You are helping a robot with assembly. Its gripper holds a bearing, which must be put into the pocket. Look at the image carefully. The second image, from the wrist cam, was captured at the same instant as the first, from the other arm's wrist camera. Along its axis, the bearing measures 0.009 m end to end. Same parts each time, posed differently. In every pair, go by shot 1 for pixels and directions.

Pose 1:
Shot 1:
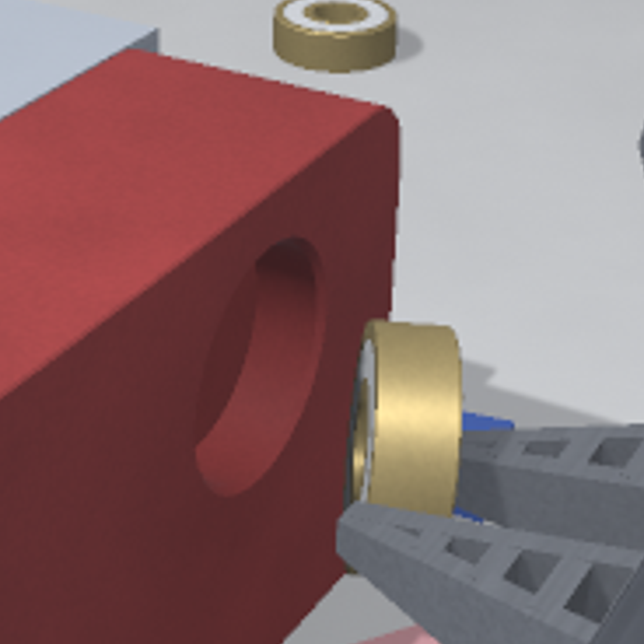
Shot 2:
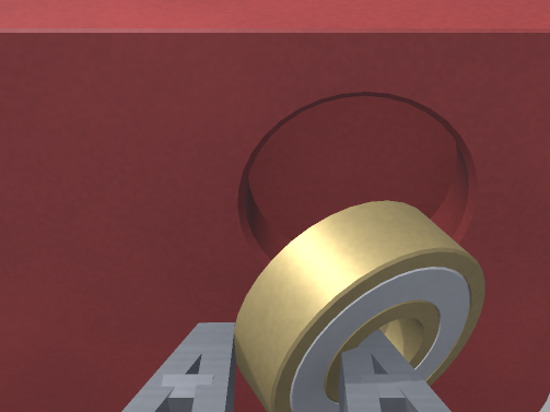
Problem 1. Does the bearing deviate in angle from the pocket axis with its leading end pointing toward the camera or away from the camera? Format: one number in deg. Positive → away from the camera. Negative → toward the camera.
-27
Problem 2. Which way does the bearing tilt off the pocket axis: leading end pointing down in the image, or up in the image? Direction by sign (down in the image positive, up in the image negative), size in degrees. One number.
13
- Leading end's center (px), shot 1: [359, 447]

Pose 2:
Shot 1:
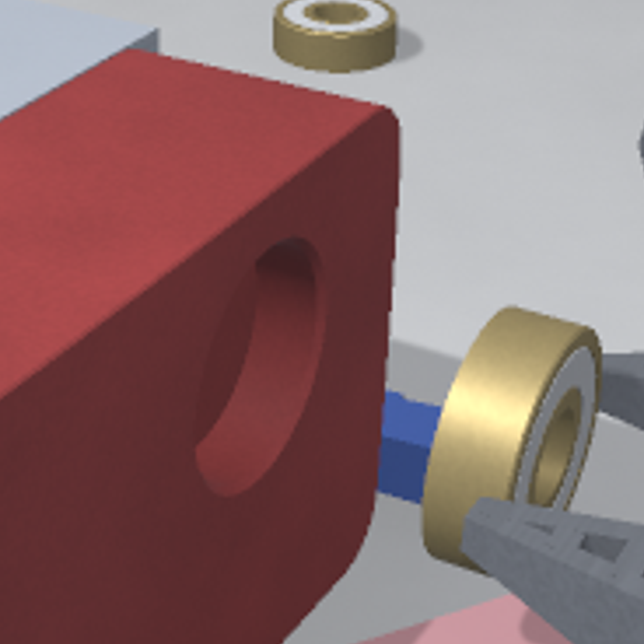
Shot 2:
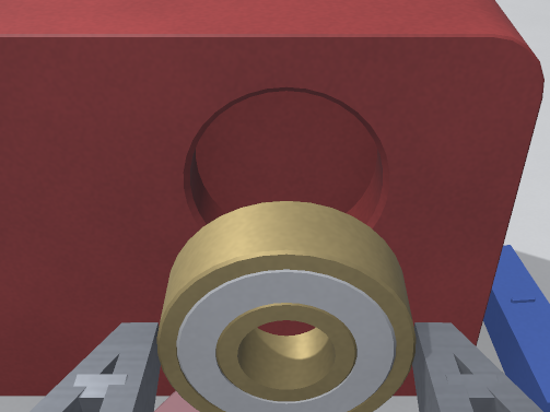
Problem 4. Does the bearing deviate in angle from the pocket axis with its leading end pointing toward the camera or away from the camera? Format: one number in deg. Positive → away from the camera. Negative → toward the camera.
0
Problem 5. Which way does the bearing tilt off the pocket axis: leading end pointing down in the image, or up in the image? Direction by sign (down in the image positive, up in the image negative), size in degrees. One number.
0
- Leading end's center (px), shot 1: [478, 433]

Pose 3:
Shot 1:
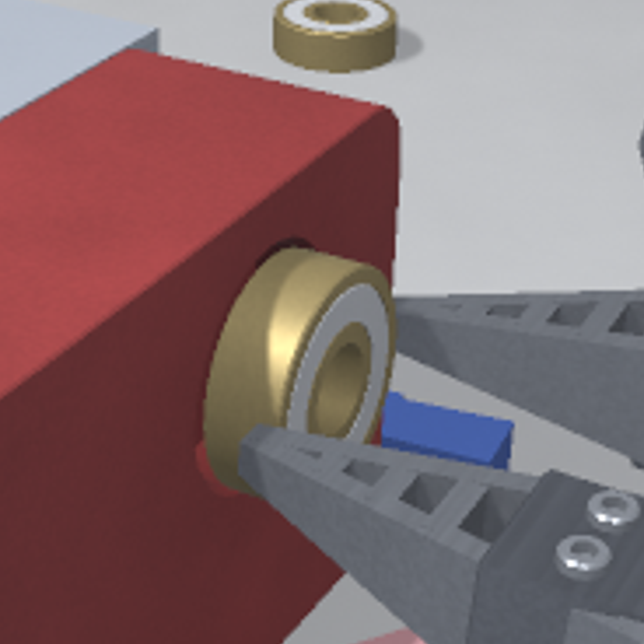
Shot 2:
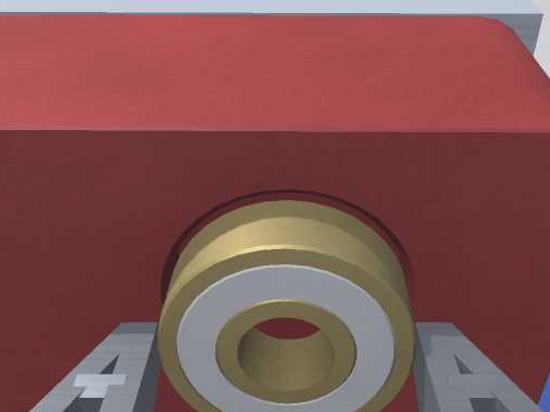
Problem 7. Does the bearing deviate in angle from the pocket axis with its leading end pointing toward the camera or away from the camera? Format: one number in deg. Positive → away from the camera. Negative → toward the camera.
2
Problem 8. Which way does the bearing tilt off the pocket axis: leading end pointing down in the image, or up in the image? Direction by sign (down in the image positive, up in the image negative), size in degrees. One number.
1
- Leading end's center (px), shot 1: [270, 369]

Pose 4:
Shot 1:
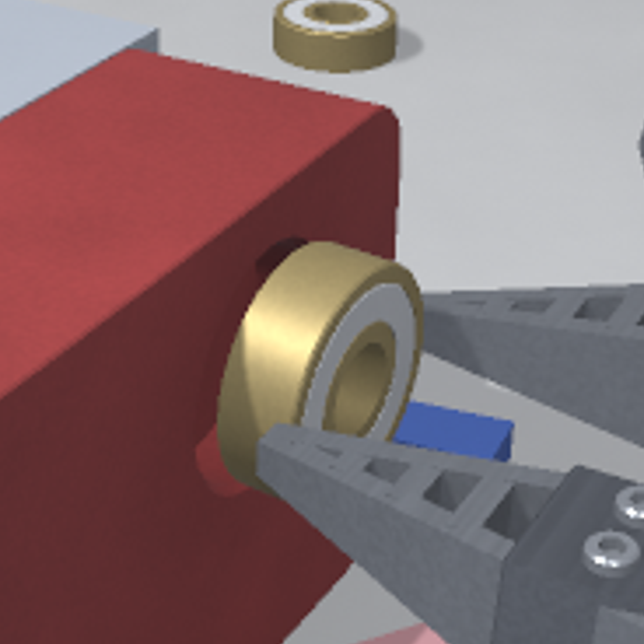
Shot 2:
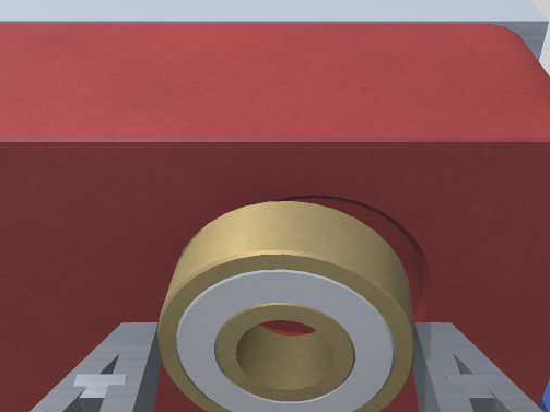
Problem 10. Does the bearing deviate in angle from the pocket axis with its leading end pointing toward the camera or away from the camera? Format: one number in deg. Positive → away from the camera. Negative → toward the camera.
4
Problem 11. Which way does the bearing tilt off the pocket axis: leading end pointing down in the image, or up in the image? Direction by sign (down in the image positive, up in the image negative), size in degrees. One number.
-3
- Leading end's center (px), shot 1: [290, 364]

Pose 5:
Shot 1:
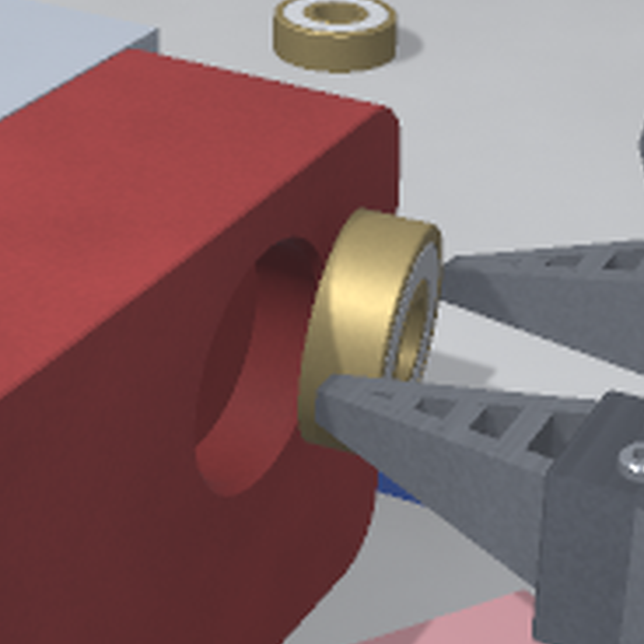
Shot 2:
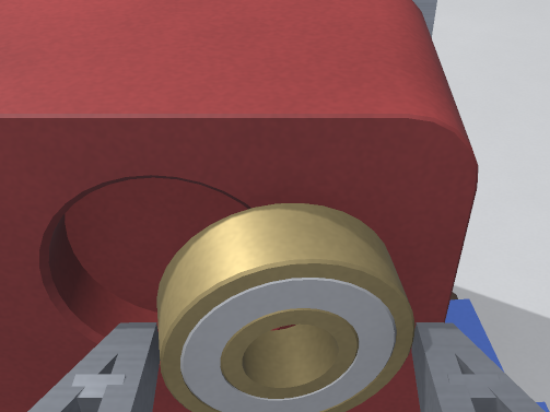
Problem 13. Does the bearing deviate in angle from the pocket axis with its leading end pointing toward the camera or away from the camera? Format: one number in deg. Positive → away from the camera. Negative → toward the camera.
-9
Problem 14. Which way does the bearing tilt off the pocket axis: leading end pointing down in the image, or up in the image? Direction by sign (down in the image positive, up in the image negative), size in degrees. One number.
3
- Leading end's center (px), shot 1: [337, 326]

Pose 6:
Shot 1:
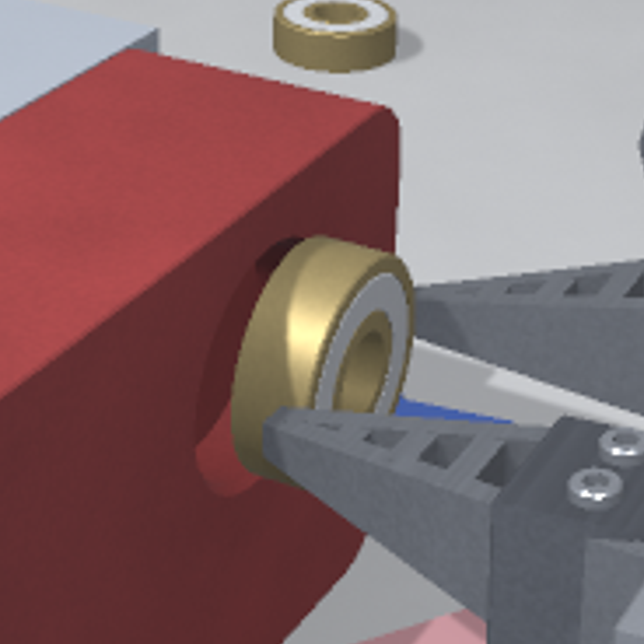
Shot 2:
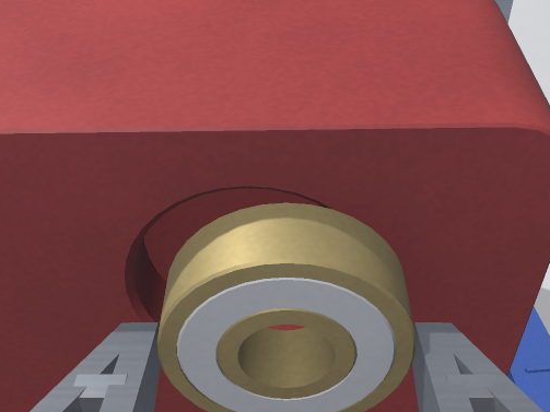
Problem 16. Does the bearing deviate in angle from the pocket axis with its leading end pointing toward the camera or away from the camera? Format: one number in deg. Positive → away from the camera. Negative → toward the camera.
0
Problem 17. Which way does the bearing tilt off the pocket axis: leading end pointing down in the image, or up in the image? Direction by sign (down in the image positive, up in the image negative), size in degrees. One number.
1
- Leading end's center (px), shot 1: [292, 356]
